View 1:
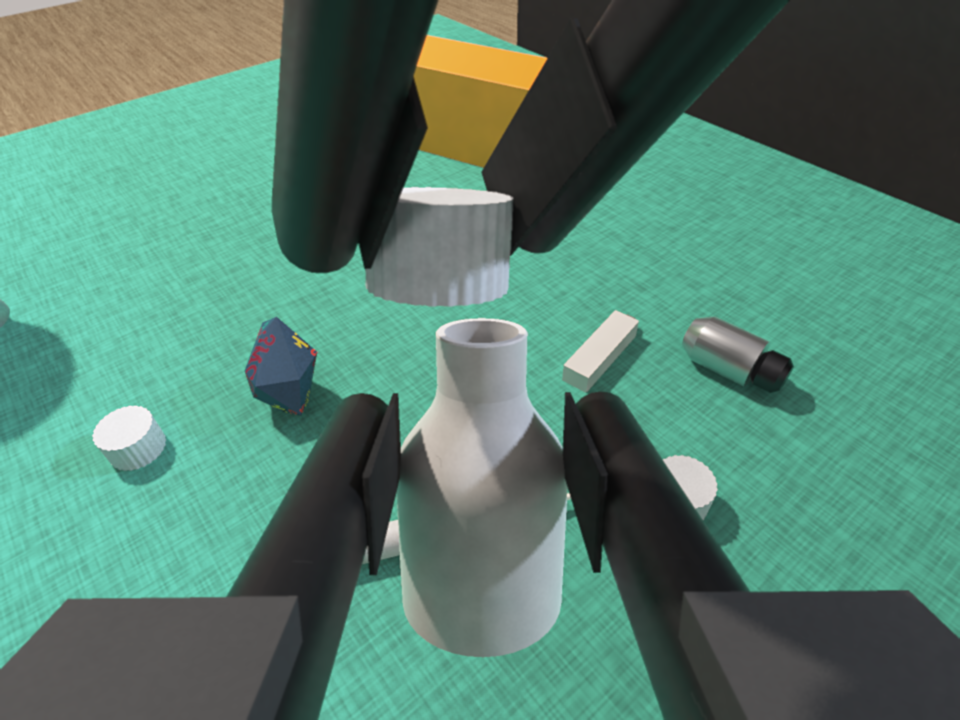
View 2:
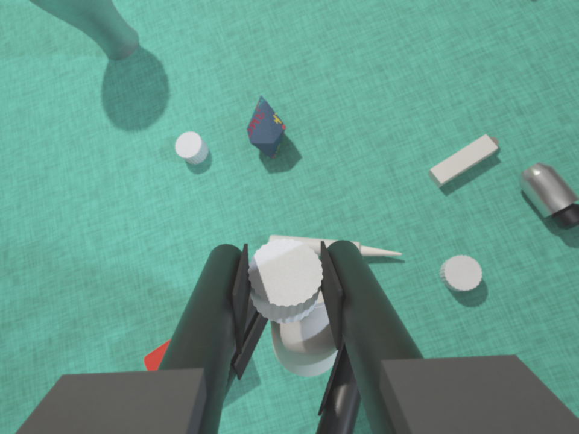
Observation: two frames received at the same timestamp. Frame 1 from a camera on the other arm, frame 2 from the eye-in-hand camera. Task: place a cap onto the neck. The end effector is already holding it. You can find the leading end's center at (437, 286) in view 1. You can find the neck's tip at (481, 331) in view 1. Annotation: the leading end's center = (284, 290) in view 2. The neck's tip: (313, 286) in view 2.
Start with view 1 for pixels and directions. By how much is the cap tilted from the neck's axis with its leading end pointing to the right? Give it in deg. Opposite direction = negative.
-2
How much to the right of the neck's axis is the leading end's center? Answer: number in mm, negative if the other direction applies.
-8.0
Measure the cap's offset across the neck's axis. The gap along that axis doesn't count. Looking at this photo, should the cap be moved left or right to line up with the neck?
It should be moved right.
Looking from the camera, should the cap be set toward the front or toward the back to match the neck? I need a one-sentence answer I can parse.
It should be set toward the back.
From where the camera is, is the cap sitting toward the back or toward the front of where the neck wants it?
front
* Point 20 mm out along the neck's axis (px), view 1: (481, 227)
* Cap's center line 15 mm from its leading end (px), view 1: (438, 197)
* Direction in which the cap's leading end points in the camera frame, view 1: [-0.03, 0.93, 0.36]
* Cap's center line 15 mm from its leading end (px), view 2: (285, 271)
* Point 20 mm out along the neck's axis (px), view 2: (316, 260)
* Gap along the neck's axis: 11.5 mm
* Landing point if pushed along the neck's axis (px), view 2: (284, 303)
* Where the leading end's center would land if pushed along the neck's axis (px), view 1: (439, 350)
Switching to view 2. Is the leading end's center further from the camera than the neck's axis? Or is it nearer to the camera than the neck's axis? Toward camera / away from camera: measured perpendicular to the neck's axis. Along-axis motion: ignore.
Nearer
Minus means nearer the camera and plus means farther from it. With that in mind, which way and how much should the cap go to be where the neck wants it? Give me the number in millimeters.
+8.1 mm
